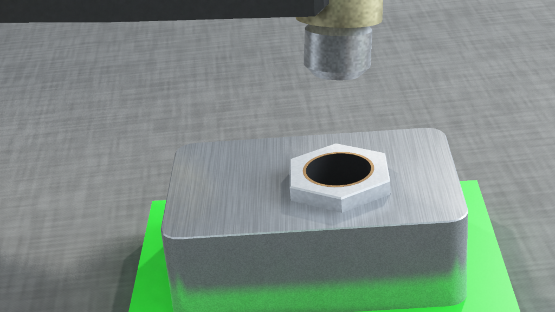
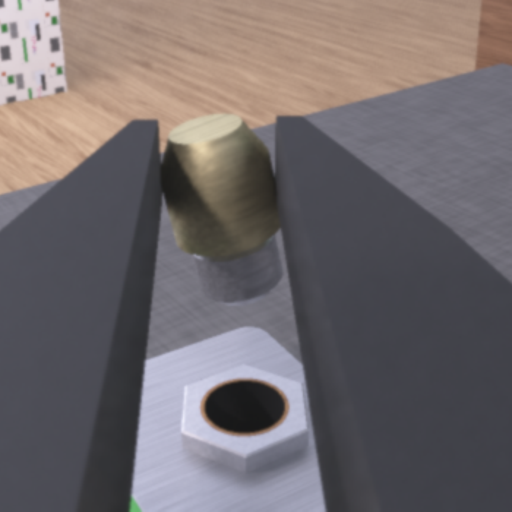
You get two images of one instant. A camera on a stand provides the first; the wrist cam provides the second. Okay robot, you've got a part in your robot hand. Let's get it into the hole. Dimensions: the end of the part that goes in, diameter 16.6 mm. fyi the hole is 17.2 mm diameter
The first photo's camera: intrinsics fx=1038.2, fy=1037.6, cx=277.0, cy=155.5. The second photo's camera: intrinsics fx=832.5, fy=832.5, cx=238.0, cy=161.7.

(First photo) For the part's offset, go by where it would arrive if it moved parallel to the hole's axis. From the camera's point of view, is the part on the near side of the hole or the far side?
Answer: The near side.
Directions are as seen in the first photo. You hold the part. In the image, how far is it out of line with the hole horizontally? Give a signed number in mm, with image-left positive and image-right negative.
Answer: -0.9 mm
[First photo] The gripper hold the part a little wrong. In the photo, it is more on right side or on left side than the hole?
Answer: Right side
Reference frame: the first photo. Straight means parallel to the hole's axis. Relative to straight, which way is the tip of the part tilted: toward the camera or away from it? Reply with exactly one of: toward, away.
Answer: toward
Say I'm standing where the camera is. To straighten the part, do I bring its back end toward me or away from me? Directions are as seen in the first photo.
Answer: Toward
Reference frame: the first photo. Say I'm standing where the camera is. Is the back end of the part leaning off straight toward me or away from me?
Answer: Away
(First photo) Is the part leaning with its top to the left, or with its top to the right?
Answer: Top to the right
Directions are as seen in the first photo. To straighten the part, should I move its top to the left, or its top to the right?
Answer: Top to the left
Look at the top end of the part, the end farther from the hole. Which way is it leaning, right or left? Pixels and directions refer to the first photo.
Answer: Right
